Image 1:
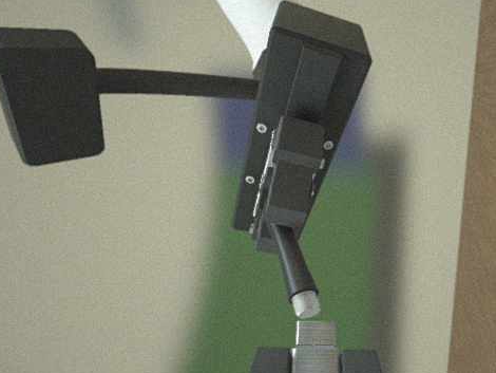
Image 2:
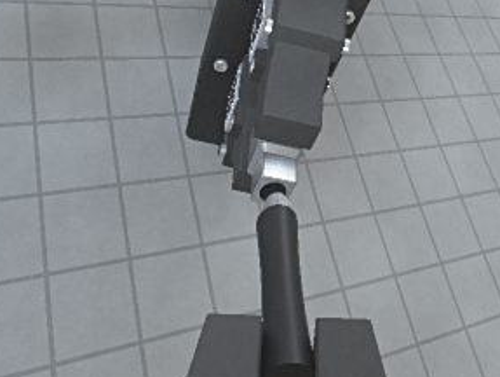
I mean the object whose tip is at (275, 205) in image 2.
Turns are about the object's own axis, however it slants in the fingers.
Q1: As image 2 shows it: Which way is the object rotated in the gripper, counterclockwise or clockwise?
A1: clockwise

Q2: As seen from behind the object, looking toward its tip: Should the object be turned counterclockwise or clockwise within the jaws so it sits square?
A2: counterclockwise

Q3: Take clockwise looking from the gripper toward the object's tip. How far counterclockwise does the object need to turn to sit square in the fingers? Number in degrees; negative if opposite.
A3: 15

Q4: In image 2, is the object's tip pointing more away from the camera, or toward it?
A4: away
